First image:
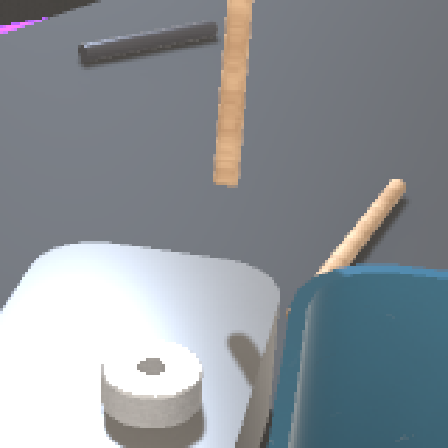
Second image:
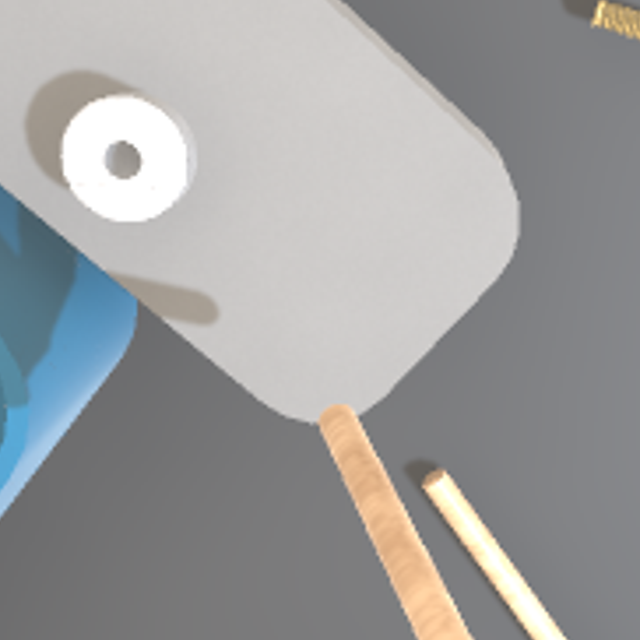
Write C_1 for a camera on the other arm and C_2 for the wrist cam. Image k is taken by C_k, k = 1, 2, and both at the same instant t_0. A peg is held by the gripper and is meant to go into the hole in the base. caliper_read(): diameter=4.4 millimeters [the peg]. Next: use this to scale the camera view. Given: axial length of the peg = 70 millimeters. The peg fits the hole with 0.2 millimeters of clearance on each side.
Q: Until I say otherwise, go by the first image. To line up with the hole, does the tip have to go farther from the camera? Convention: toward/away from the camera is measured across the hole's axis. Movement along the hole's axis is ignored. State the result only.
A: No
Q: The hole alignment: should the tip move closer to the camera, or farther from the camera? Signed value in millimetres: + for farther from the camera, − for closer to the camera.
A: -37.5
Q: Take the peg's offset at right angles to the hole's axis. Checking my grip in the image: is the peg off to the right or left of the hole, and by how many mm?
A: Right, 10.6 mm
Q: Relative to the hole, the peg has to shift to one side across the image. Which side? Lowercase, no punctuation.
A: left
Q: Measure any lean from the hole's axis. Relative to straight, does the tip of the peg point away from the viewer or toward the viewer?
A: toward
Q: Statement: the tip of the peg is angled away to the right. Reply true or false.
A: false
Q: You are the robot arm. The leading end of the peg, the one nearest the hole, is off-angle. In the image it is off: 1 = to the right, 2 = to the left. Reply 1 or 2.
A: 2
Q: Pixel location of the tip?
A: (225, 185)
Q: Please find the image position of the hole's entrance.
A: (151, 366)
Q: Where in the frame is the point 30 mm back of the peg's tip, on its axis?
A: (239, 13)
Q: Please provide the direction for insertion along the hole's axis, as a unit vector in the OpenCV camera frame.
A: [-0.01, 0.84, 0.54]
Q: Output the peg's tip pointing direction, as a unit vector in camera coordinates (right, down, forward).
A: [-0.08, 0.99, 0.11]
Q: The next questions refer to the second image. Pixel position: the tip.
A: (335, 416)
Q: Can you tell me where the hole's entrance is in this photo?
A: (122, 160)
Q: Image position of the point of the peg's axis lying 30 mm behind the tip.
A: (424, 597)
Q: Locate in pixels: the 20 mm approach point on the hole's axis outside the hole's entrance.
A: (67, 185)
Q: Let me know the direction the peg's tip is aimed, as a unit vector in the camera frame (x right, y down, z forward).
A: [-0.36, -0.49, 0.79]
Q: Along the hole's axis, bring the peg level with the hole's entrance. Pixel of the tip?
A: (344, 381)
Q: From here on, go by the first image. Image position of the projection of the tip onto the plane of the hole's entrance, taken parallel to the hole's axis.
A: (221, 248)
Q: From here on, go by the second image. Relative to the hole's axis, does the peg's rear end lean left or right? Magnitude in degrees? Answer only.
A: Right, 21°
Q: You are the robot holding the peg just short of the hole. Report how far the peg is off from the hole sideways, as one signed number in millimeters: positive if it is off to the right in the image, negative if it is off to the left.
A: +26.5 mm
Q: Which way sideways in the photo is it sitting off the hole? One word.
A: right
